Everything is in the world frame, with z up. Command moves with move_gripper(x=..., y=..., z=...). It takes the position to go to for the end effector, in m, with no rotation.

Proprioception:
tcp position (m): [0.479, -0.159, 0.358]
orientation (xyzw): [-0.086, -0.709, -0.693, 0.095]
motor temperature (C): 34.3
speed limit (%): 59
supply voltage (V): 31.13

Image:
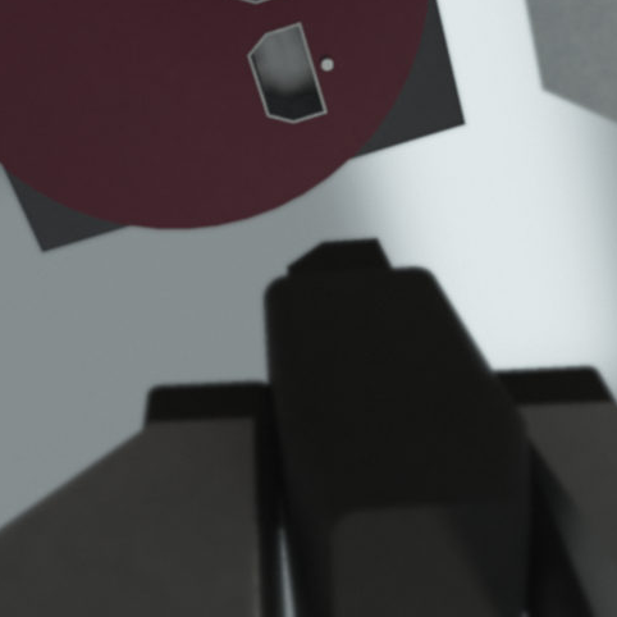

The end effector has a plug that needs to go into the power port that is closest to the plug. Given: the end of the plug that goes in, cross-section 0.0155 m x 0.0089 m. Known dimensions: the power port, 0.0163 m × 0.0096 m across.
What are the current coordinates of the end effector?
[0.479, -0.159, 0.358]
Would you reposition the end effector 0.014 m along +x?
move_gripper(x=0.493, y=-0.159, z=0.358)
